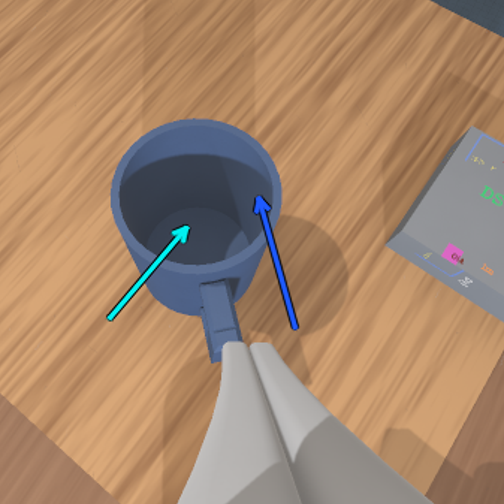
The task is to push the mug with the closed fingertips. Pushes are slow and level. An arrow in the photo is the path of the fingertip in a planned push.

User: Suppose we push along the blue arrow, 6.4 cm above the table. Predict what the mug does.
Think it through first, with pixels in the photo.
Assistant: The push goes from (295, 327) to (259, 198).
In the photo, it goes mostly up.
The center of mass is at (199, 246). Projected to the push's height, it's at (199, 227).
The push's line passes right of the center of mass.
Pushing up, right of the center of mass, turns it counterclockwise.
Answer: It slides, and turns counterclockwise by about 30° (seen from above).
